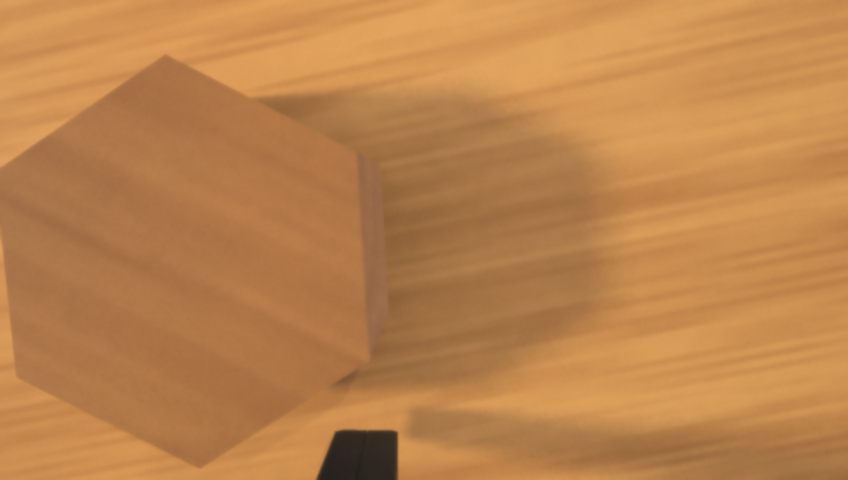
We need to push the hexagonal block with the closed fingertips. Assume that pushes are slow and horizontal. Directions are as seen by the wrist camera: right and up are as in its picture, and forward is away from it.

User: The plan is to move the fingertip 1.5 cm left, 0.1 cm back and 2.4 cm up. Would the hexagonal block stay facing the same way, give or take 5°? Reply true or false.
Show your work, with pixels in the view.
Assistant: The push goes from (367, 442) to (292, 323).
In the view, it goes mostly up.
The center of mass is at (227, 254). Projected to the push's height, it's at (242, 250).
The push's line passes through the center of mass.
Pushing up, through the center of mass, slides it with almost no turn.
Answer: true
